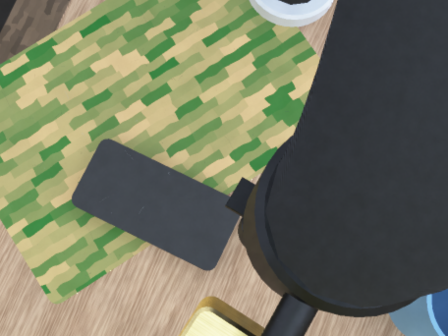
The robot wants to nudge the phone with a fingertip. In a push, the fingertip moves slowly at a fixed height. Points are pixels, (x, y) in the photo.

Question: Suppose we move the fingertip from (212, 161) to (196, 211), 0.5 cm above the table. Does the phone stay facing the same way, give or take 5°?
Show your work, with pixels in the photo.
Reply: In the photo, it goes mostly down.
The center of mass is at (157, 204).
The push's line passes right of the center of mass.
Pushing down, right of the center of mass, turns it clockwise.
Answer: No
